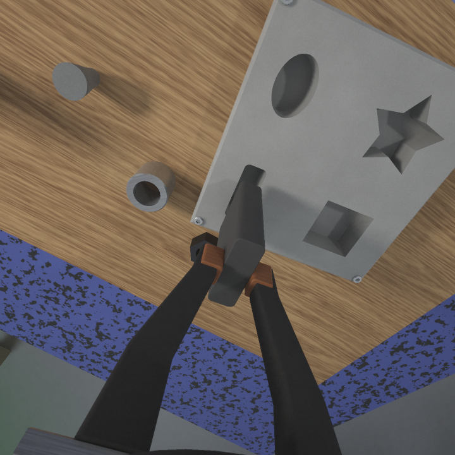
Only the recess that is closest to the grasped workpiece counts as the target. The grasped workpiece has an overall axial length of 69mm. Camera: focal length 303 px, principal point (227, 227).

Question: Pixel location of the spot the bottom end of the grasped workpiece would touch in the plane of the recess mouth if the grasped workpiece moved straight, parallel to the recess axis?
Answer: (240, 201)
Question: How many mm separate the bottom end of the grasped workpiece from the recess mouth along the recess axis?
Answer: 13 mm
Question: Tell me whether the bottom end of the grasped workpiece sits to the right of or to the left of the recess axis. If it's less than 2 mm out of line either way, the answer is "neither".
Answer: left
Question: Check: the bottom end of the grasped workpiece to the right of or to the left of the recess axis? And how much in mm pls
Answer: 3 mm left
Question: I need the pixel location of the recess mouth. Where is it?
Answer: (244, 194)
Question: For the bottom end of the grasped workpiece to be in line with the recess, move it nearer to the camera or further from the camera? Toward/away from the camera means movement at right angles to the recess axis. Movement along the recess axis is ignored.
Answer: nearer
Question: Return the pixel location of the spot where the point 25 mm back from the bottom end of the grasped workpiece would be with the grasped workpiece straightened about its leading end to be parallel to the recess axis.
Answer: (238, 229)
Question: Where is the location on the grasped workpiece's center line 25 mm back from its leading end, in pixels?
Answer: (238, 229)
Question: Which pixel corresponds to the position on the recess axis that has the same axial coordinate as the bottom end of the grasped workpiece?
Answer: (244, 202)
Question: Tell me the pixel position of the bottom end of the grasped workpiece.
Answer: (239, 210)
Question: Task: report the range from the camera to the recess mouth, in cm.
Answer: 21.6 cm
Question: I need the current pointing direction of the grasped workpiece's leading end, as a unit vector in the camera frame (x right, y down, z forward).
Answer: [0.07, -0.51, 0.86]
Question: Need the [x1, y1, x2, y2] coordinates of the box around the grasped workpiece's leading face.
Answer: [221, 181, 260, 236]
